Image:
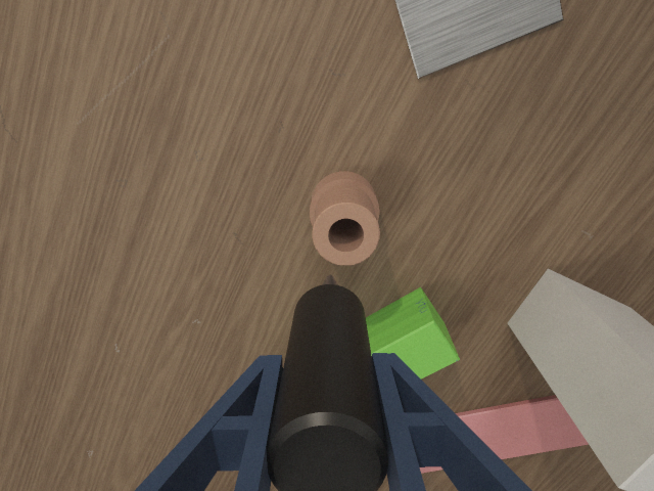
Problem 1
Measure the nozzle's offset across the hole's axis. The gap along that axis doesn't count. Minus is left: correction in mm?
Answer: 4.9 mm
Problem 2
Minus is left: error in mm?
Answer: -4.9 mm
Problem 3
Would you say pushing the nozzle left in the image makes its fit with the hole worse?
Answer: Yes
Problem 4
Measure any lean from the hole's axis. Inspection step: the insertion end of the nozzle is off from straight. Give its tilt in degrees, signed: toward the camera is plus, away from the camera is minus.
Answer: -6°
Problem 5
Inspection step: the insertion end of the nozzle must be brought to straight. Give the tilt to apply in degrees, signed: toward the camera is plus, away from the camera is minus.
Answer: 6°
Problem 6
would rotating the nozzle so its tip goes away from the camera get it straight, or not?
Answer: no
